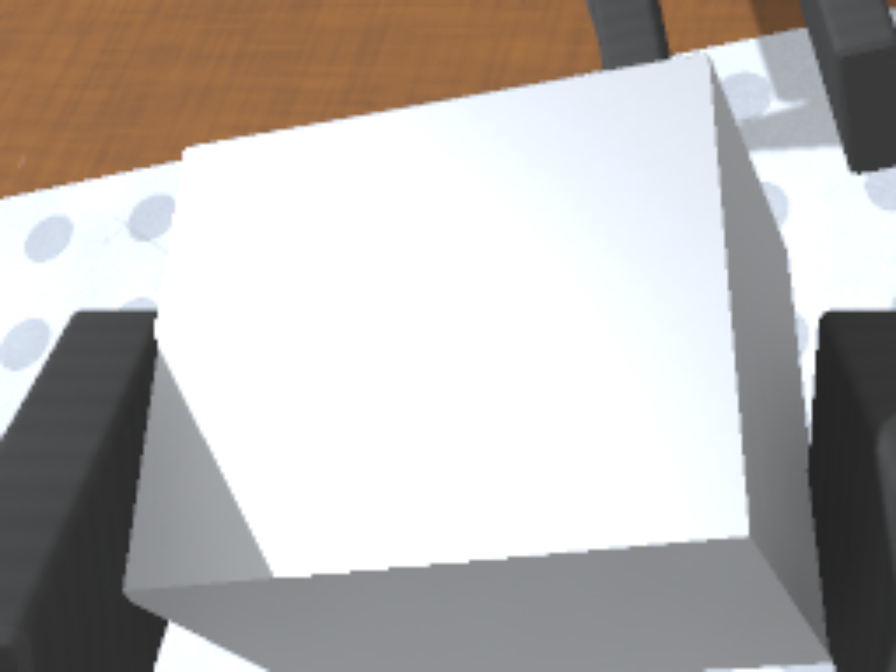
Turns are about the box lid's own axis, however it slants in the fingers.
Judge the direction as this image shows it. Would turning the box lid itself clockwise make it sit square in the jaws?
Yes
